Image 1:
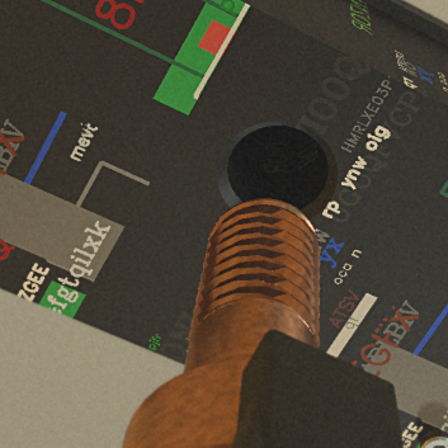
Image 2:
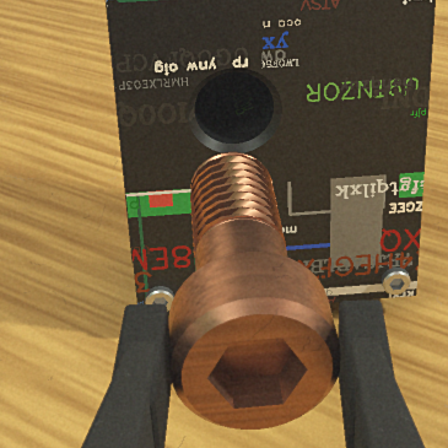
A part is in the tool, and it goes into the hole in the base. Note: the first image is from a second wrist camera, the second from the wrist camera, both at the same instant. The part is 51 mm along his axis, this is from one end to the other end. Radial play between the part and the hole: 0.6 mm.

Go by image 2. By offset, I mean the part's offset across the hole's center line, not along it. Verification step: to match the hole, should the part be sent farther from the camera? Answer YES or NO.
NO
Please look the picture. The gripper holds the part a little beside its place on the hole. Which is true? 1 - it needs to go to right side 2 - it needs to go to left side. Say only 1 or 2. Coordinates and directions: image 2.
1
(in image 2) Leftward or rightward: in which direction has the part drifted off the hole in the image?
Leftward
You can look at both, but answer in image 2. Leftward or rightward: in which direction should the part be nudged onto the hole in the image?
Rightward
